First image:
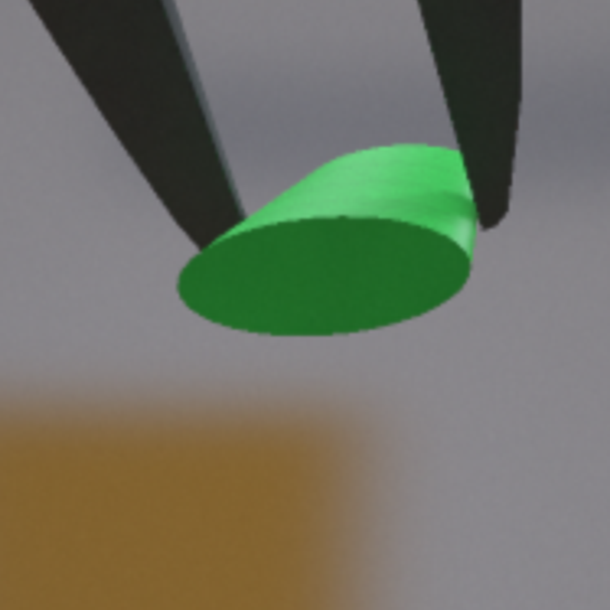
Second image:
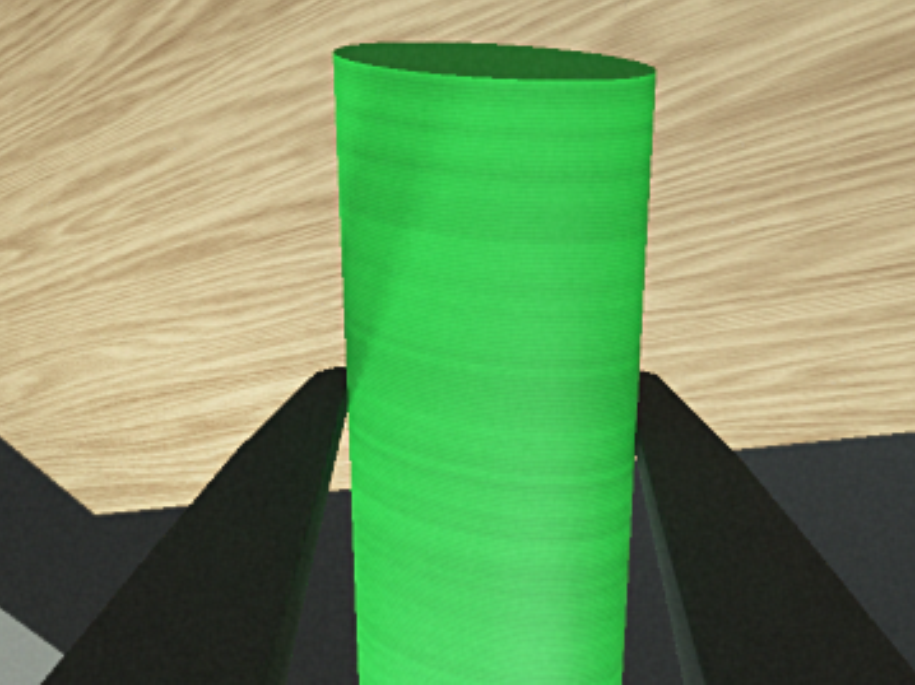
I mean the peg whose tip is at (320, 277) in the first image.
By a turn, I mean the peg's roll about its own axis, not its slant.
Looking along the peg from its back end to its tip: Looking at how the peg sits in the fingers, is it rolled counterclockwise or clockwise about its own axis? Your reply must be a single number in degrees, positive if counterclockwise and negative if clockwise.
13

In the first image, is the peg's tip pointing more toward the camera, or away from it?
Toward

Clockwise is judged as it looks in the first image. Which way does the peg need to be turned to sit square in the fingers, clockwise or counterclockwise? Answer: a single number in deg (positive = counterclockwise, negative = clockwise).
13

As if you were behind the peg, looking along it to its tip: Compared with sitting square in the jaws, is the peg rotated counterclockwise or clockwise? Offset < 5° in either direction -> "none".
Counterclockwise
